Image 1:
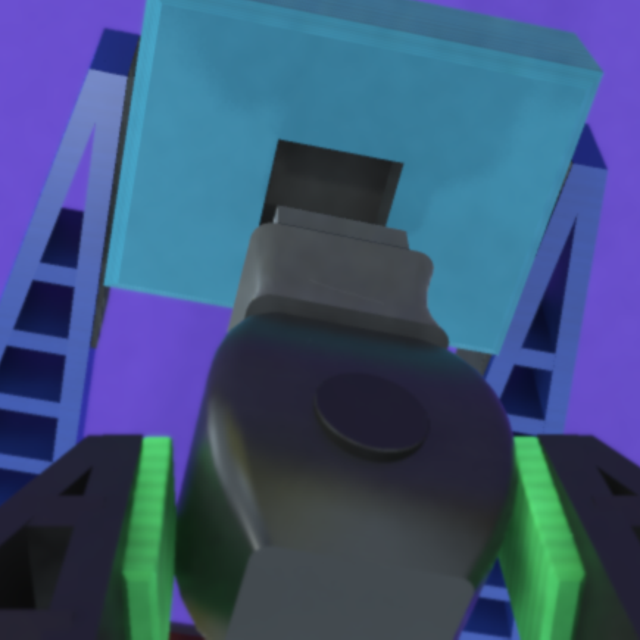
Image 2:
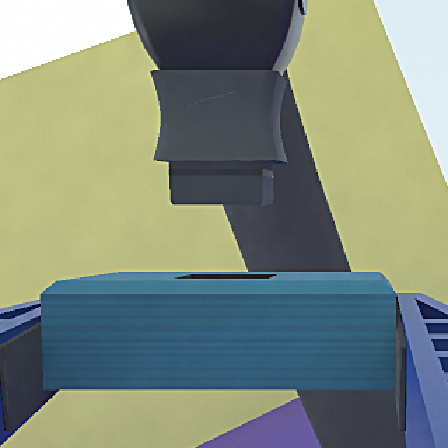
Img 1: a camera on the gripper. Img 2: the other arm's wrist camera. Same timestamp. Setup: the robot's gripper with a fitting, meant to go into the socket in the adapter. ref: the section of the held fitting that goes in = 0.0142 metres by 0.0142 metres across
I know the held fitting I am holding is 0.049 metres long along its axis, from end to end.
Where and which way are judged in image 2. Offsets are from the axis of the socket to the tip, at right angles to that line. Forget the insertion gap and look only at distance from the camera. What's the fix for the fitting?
Move it away from the camera.

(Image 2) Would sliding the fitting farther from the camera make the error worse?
No

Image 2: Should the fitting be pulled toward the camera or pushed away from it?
pushed

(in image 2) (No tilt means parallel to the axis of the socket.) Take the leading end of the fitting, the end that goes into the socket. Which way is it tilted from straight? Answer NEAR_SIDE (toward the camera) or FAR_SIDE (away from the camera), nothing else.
FAR_SIDE

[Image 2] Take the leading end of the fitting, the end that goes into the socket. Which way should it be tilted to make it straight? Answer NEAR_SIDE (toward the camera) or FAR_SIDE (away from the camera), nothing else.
NEAR_SIDE
